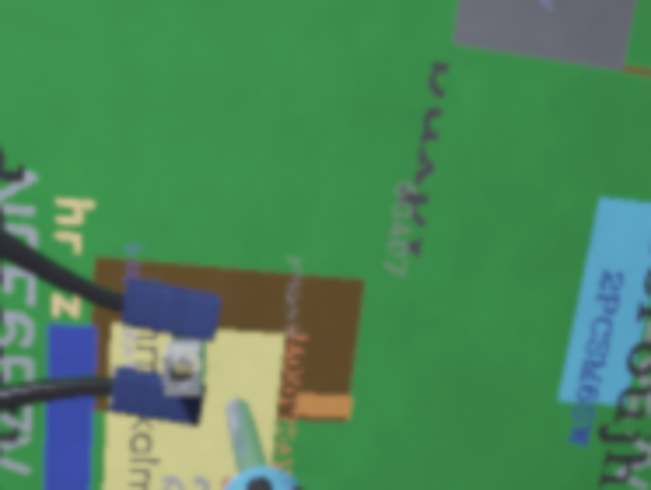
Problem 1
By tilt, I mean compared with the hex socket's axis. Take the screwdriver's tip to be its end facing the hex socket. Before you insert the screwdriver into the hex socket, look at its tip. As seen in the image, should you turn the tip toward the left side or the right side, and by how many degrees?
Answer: The right side, 6 degrees

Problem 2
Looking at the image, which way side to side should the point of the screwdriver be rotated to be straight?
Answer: Right

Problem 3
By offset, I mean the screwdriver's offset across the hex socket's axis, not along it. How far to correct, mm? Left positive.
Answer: 14.2 mm

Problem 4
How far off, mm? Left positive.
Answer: -14.2 mm

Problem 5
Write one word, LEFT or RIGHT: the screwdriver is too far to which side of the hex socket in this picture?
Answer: RIGHT

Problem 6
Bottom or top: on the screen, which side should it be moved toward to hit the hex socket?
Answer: top
